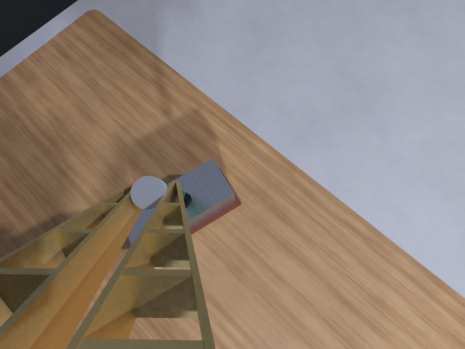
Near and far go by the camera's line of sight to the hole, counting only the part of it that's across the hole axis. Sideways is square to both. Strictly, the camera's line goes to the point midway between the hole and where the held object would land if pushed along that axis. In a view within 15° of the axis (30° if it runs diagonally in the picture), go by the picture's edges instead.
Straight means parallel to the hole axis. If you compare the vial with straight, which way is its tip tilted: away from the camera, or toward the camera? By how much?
Away from the camera, 10 degrees
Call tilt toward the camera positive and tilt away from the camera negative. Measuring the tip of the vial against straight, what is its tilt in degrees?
-10°
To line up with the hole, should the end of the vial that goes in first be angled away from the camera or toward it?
toward
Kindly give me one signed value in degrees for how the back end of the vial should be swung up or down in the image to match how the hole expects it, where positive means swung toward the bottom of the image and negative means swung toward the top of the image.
-4°
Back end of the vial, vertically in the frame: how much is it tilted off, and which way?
4°, down
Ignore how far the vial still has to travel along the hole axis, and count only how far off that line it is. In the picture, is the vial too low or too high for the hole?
It's too high in the picture.
